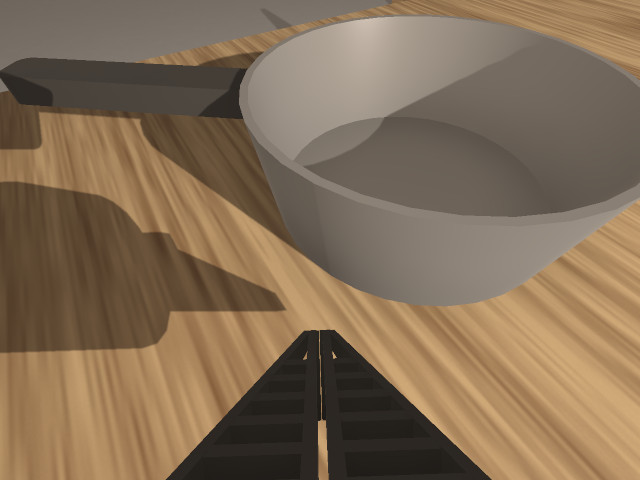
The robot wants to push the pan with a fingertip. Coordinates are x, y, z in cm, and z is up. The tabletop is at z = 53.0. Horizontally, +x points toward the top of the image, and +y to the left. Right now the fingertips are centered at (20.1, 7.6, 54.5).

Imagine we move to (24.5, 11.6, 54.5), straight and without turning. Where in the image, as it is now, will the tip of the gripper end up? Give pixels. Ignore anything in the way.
(228, 243)

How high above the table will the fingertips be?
1.5 cm

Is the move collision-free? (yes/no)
yes

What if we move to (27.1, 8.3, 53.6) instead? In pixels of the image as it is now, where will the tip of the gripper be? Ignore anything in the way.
(307, 212)
